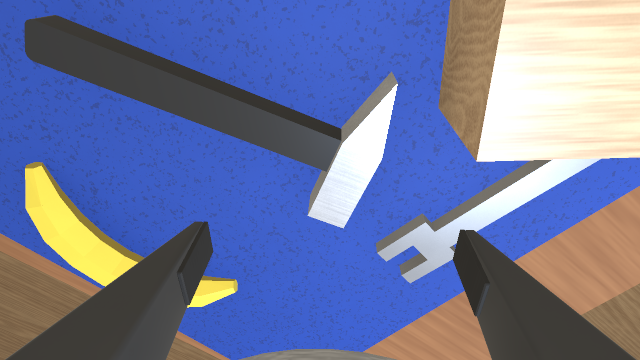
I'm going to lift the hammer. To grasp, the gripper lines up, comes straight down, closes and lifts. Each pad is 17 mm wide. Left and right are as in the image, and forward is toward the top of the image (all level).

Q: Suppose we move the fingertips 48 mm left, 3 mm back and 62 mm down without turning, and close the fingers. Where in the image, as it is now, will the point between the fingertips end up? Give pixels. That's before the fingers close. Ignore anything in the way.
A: (252, 173)

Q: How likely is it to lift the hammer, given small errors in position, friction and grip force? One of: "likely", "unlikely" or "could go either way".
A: unlikely
